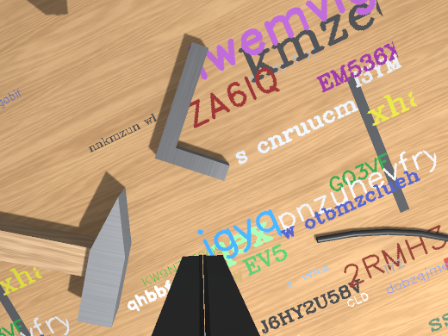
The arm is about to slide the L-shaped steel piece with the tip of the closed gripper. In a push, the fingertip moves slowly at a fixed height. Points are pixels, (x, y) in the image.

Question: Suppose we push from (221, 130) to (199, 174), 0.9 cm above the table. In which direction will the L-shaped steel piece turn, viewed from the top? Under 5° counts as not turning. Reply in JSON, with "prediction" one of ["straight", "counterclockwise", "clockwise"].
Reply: {"prediction": "clockwise"}
